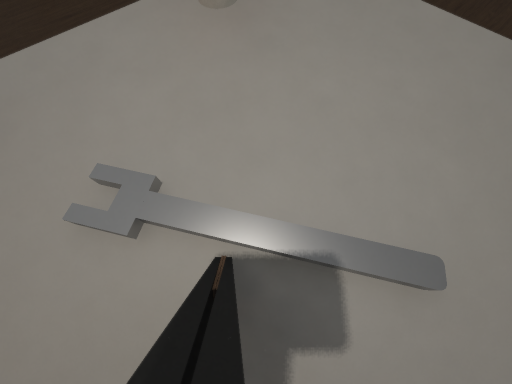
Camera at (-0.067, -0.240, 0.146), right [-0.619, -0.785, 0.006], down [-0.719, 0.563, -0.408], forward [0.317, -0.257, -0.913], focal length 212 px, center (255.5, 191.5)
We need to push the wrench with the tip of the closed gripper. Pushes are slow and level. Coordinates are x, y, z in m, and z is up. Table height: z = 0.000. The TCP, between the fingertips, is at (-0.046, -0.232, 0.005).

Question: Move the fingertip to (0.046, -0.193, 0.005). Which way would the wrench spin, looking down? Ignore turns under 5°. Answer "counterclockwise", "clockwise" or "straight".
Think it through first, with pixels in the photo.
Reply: The push goes from (224, 265) to (105, 195).
In the photo, it goes mostly left.
The center of mass is at (233, 227).
The push's line passes below the center of mass.
Pushing left, below the center of mass, turns it clockwise.
Answer: clockwise
